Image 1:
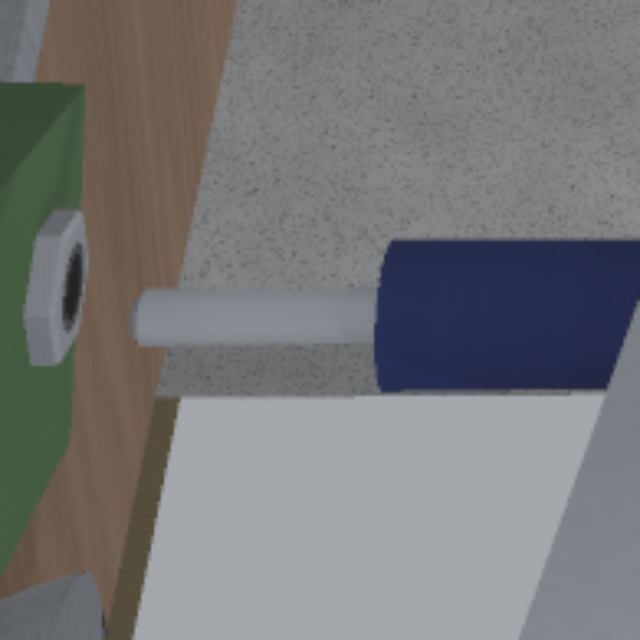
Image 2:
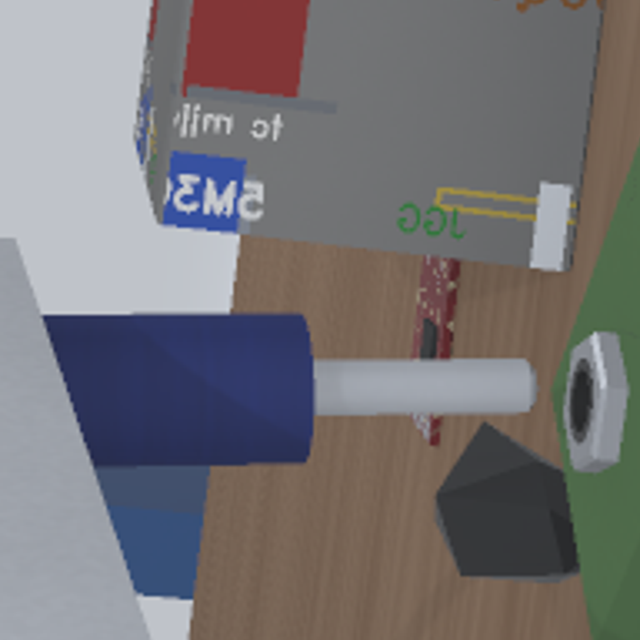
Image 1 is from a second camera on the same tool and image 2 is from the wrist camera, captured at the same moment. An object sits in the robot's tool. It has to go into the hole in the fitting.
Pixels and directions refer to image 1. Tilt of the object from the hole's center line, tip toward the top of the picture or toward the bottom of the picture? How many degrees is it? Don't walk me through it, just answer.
1° down

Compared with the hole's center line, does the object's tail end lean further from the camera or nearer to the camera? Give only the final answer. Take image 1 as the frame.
nearer

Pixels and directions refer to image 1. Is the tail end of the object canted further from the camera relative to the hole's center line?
no

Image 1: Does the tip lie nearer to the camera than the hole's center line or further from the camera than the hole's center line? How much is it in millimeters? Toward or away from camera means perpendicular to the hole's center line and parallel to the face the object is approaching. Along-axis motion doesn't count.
0.0 mm

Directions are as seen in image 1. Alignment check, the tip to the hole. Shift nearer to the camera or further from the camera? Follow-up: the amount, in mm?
0.0 mm
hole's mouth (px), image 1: (73, 286)
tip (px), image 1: (135, 317)
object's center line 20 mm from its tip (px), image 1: (415, 314)
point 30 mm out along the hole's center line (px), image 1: (495, 289)
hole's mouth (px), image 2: (581, 400)
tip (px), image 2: (532, 385)
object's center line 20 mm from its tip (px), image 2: (275, 388)
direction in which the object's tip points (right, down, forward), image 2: [0.99, 0.03, 0.13]
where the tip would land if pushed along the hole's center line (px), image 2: (589, 391)
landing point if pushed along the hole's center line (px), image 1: (69, 317)
